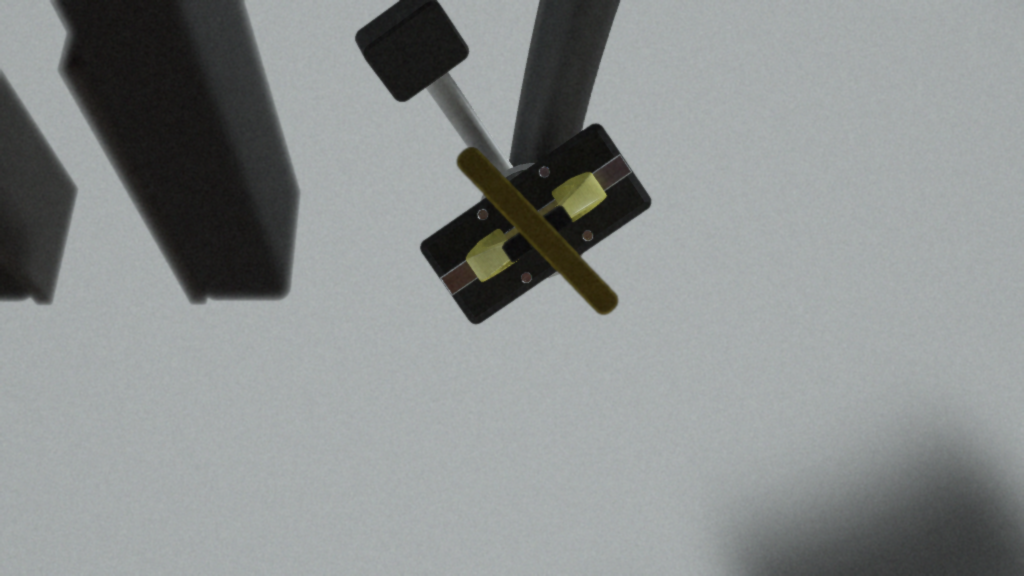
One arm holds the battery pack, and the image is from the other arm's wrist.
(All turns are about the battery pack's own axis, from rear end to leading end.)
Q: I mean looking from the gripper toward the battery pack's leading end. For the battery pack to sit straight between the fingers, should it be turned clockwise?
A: no

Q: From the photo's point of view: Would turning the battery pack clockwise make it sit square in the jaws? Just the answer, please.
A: yes

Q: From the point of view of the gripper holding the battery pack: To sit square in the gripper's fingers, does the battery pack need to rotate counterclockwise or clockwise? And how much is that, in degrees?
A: 9° counterclockwise

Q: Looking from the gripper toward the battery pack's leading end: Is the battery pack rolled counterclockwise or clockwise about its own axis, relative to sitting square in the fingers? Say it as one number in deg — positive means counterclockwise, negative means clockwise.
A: -9
